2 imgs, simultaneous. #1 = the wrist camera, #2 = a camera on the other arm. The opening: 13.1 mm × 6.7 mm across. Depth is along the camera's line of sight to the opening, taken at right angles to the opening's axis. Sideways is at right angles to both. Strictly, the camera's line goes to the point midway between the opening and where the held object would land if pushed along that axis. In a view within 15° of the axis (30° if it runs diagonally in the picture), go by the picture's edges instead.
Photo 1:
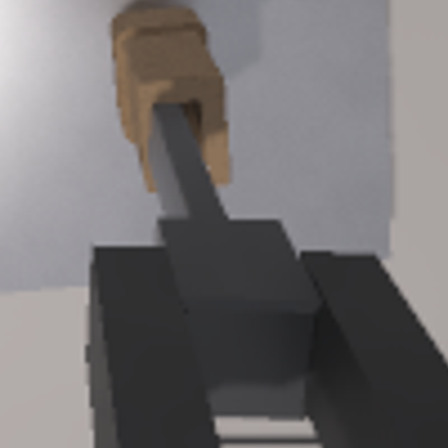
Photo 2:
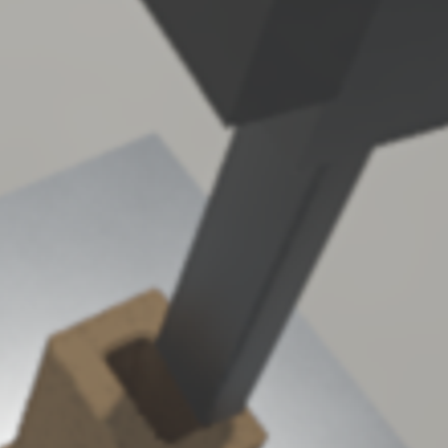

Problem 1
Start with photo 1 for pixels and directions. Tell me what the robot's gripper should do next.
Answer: Swing the held rectangular peg's tail end 2 degrees nearer to the camera, pivoting on its leading end. Turn it 8 degrees anticlockwise, as seen from its tail end. Move the held rectangular peg 0.34 cm to the right and 0.27 cm further from the camera. Then slide it straight in.
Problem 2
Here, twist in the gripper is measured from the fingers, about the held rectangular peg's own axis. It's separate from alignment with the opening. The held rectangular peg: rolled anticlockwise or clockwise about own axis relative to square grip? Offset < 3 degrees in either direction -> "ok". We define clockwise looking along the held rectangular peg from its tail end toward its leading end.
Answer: ok
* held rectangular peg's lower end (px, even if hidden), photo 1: x=164, y=132
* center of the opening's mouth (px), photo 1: x=185, y=135
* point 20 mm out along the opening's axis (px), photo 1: x=201, y=177
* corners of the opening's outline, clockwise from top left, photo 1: x=164, y=105, x=200, y=101, x=204, y=165, x=170, y=169
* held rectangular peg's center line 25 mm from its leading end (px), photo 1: x=184, y=191
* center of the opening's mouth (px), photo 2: x=157, y=386
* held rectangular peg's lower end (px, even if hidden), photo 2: x=197, y=378
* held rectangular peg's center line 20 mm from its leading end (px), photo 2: x=241, y=277
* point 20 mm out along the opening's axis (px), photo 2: x=202, y=291
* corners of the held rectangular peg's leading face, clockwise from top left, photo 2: x=157, y=344, x=193, y=333, x=239, y=412, x=202, y=425
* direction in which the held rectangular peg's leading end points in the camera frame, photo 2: [-0.07, 0.59, 0.81]
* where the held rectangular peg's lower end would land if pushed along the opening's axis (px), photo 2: x=194, y=384
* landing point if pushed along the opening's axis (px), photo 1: x=163, y=129
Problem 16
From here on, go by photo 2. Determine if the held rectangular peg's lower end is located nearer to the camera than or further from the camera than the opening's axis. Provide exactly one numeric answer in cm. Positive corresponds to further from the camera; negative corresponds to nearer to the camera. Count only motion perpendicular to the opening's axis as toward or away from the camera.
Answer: 0.24
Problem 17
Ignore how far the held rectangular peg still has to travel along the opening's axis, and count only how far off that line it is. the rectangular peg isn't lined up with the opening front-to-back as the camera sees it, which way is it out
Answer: back, away from the camera
